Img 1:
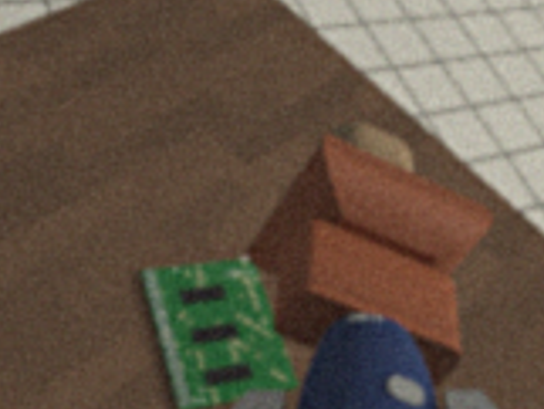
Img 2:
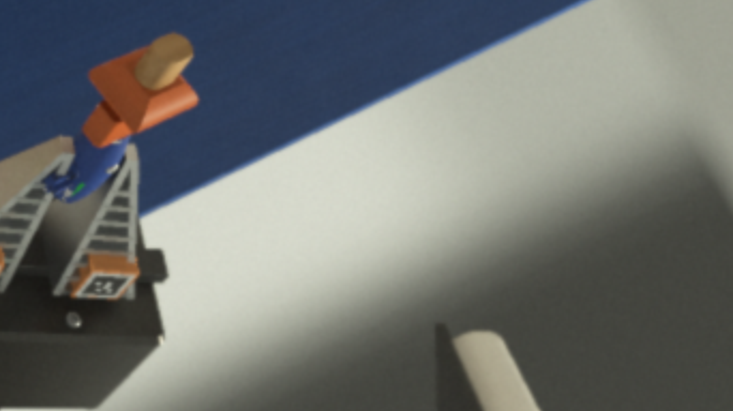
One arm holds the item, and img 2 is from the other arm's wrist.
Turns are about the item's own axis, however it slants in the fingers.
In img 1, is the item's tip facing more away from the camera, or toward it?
Away
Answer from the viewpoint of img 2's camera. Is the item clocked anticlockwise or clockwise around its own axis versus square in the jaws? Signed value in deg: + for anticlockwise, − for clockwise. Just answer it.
+29.9
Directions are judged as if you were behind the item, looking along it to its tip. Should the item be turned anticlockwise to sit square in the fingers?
Yes
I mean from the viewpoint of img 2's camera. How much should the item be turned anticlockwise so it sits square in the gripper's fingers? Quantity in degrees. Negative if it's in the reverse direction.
-29.9
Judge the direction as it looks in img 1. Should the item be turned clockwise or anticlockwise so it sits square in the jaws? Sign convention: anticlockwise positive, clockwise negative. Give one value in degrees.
+29.9
